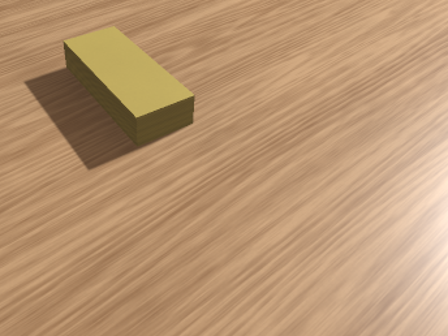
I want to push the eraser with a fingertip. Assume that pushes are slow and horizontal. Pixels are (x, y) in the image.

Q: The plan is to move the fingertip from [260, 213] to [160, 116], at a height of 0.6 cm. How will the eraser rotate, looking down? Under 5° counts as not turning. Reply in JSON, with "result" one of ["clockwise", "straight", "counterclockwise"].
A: {"result": "straight"}
